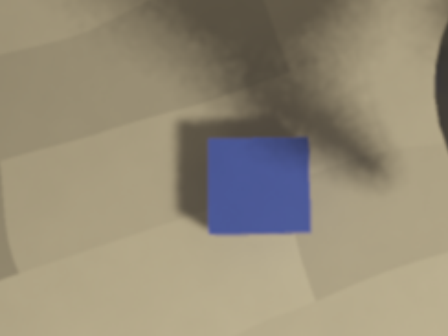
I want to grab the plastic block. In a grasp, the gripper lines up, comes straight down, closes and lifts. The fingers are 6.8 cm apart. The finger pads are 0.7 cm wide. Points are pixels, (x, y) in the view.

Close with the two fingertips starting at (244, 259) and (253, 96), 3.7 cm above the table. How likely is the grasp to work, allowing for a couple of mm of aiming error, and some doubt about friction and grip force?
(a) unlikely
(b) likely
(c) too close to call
c
